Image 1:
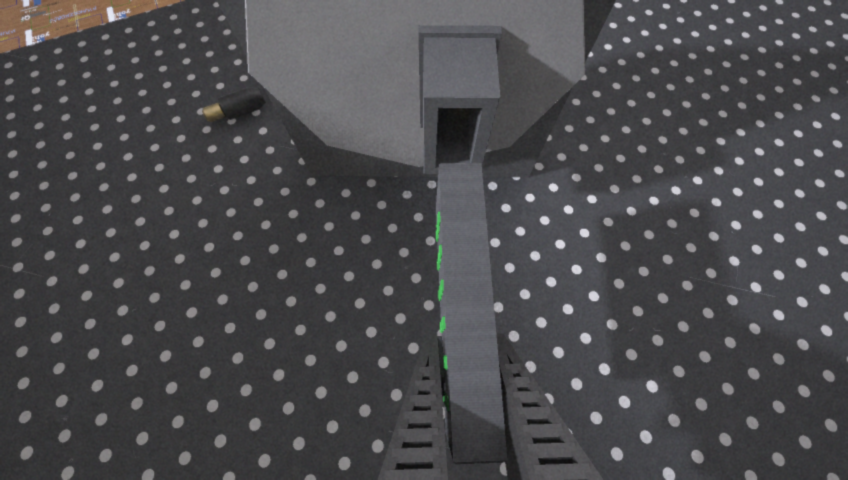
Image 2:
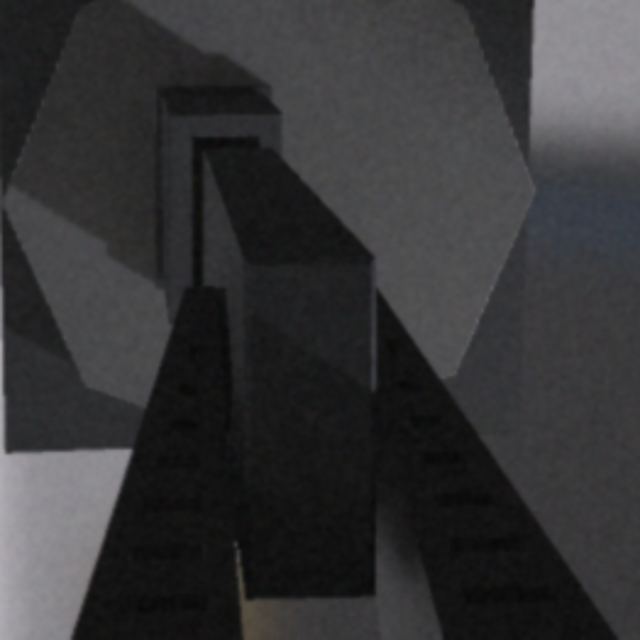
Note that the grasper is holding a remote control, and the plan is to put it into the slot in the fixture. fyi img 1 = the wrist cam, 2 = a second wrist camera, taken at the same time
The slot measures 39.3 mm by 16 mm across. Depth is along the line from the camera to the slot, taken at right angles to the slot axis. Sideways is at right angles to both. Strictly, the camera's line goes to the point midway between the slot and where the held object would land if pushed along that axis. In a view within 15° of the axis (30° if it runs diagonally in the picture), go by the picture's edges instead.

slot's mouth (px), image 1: [456, 141]
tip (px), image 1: [455, 186]
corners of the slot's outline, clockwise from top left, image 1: [437, 107], [482, 108], [470, 168], [435, 168]
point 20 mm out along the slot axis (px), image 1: [457, 184]
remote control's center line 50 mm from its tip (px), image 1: [463, 315]
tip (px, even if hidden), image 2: [238, 237]
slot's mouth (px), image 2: [225, 219]
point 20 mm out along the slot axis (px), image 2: [236, 247]
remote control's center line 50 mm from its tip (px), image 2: [266, 312]
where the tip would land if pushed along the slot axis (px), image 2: [227, 211]
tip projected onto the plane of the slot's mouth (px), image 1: [454, 144]

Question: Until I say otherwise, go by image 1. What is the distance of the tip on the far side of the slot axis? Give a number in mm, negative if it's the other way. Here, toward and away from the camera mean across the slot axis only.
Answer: 2

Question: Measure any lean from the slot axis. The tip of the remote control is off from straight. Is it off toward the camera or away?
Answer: toward

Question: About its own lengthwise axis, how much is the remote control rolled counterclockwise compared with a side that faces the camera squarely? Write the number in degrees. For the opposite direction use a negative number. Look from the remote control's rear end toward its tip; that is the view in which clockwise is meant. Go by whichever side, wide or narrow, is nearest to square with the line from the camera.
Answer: -6.1

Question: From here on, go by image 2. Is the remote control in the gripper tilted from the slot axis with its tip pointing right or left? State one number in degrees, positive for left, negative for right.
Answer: -0.6
